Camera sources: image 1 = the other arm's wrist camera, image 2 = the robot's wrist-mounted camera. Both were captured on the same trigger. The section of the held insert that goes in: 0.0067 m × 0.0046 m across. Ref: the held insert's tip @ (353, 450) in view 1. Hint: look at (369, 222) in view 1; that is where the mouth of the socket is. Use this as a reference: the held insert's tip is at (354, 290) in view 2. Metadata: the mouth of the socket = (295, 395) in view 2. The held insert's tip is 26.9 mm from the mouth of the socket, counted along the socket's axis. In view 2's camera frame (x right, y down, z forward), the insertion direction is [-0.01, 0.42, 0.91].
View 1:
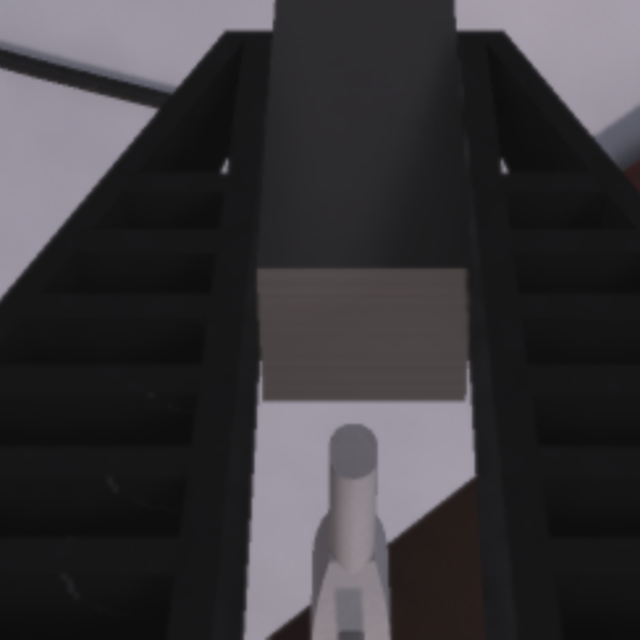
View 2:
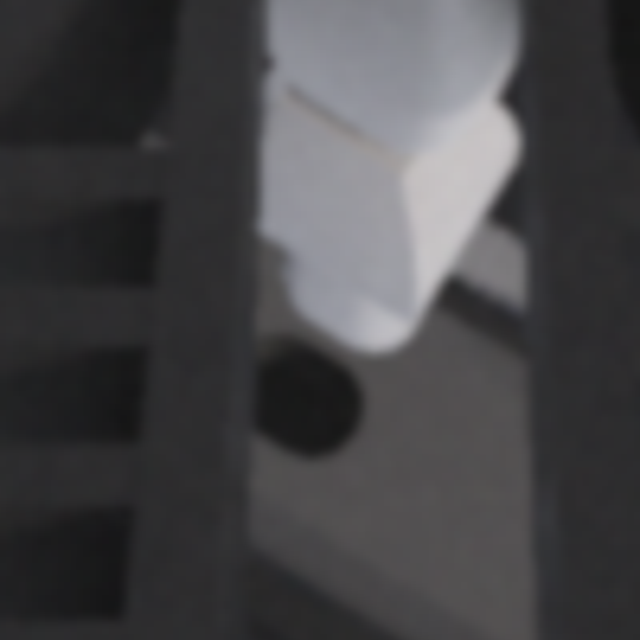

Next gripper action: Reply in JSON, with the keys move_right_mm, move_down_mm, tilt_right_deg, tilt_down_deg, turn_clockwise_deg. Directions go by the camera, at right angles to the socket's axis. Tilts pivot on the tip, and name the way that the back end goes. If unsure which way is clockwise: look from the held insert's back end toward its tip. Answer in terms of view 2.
{"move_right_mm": -3.3, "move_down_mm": -0.3, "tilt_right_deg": -2, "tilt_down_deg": 0, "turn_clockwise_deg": -1}
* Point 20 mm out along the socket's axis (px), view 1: (368, 376)
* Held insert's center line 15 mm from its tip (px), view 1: (351, 551)
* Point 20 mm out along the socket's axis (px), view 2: (286, 314)
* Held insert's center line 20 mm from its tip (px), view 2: (363, 186)
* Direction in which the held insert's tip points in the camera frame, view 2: [-0.04, 0.43, 0.90]
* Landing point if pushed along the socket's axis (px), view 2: (358, 401)
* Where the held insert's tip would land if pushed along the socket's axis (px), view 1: (352, 248)
